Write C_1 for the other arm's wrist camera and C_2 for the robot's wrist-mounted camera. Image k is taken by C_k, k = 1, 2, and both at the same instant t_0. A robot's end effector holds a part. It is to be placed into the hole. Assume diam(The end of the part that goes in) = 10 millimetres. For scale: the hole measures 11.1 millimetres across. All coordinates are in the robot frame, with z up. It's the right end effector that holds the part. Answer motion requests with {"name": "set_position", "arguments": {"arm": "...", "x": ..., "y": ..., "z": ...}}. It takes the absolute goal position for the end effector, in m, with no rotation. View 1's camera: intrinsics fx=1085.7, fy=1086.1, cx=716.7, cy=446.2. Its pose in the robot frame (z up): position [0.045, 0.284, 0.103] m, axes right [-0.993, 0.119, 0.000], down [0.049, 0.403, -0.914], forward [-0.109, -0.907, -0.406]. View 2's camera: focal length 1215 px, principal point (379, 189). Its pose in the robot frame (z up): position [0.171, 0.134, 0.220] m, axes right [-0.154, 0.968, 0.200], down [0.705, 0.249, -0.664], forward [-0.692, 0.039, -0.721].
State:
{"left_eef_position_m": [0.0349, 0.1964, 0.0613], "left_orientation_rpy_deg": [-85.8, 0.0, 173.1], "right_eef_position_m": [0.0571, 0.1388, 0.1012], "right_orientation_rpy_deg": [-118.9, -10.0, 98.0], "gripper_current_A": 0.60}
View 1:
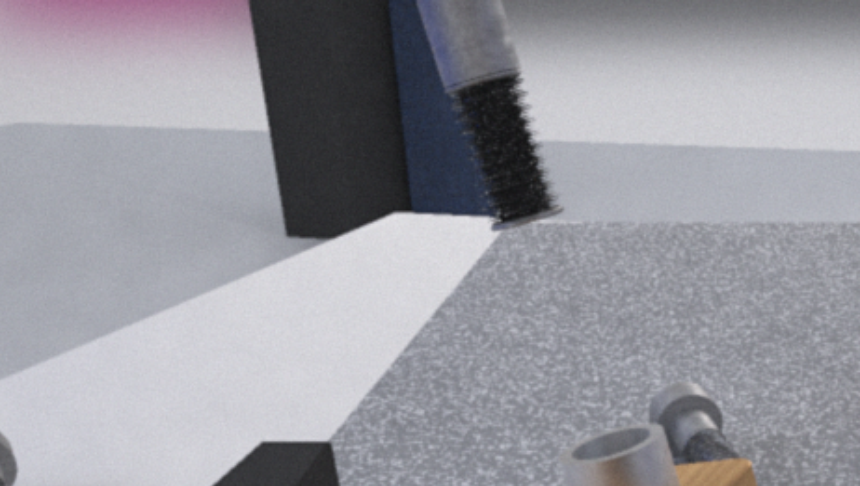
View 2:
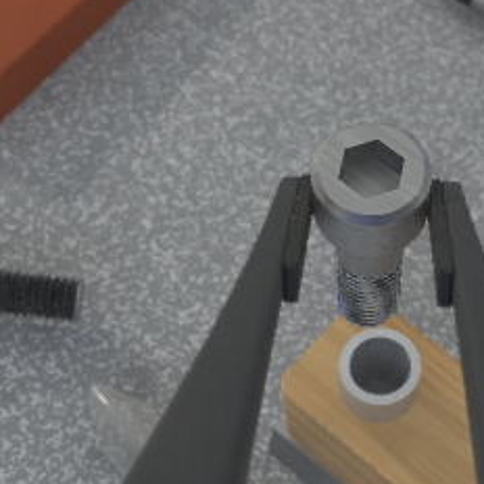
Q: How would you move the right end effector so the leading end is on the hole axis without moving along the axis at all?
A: {"name": "set_position", "arguments": {"arm": "right", "x": 0.0553, "y": 0.1410, "z": 0.1020}}
